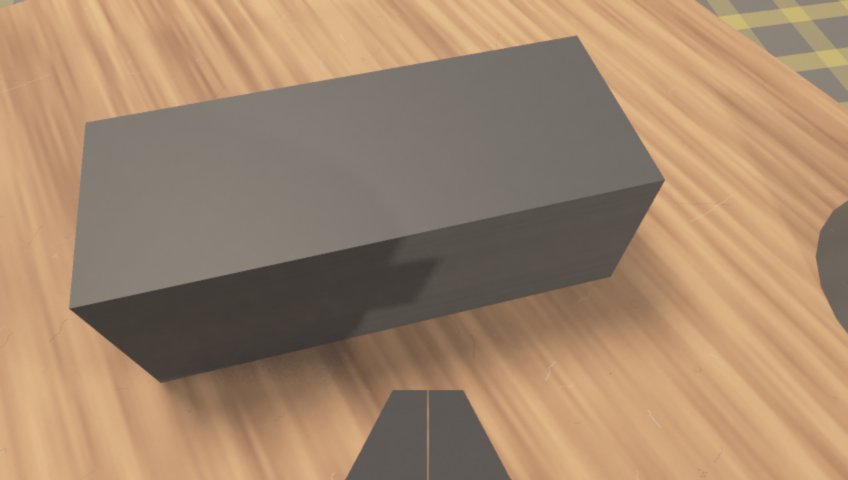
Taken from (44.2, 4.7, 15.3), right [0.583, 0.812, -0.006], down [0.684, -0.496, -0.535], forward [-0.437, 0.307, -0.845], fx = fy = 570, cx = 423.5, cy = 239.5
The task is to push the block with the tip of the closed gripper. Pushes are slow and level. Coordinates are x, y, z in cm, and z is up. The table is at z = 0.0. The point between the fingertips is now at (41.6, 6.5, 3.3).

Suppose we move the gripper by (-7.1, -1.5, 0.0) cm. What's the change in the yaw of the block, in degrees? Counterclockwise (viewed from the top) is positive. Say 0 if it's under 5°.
-22

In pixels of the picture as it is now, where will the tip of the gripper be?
(215, 225)
